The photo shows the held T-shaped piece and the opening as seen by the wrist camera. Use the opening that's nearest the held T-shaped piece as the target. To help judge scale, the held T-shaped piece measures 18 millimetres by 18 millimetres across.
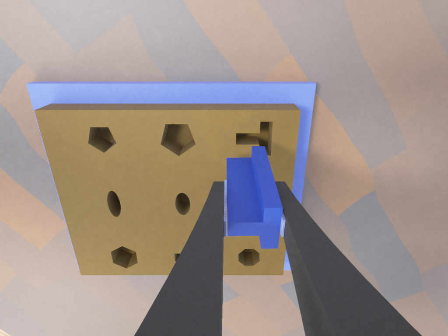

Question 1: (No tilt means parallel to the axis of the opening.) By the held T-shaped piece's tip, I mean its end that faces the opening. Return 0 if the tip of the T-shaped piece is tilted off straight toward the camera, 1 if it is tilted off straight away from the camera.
0
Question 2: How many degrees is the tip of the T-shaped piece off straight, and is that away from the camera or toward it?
4°, toward the camera
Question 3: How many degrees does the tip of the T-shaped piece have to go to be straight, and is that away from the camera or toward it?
4°, away from the camera
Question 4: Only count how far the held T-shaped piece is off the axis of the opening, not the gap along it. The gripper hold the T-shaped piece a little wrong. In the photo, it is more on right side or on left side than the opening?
Left side
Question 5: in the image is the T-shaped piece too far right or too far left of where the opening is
too far left
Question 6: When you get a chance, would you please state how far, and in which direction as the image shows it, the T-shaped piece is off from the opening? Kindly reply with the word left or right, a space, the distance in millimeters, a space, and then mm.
left 6.6 mm
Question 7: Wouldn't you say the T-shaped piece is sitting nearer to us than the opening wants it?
No
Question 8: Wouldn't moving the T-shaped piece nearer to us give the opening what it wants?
Yes
